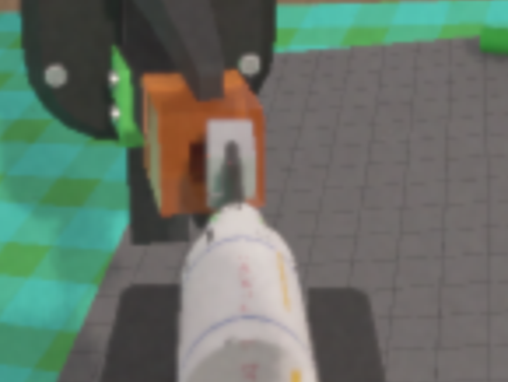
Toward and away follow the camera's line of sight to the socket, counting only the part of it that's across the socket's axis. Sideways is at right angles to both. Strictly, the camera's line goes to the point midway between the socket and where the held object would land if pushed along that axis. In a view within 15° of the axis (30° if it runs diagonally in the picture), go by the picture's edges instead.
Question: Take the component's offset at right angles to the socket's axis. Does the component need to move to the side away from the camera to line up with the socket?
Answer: Yes
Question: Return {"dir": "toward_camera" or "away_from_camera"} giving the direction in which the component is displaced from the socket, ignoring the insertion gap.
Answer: {"dir": "toward_camera"}
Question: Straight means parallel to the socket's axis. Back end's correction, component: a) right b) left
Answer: a
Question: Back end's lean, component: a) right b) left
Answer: b
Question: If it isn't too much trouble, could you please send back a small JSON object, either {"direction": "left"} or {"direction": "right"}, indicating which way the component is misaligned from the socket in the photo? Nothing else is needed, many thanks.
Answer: {"direction": "right"}
